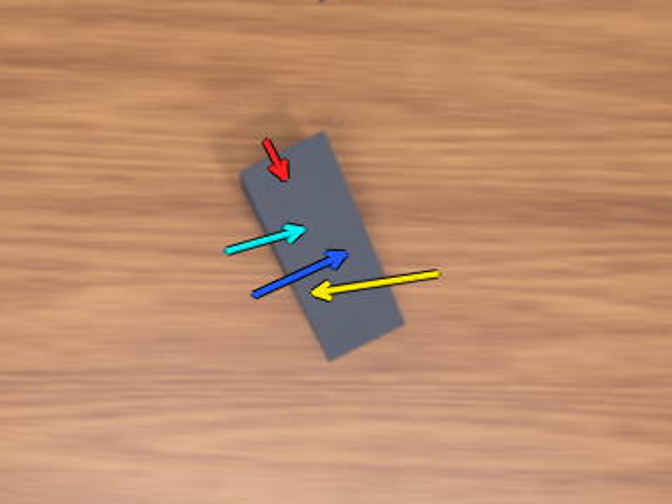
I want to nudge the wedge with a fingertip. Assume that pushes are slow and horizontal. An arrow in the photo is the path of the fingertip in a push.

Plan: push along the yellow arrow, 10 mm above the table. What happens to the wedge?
It slides, and turns clockwise by about 40° (seen from above).
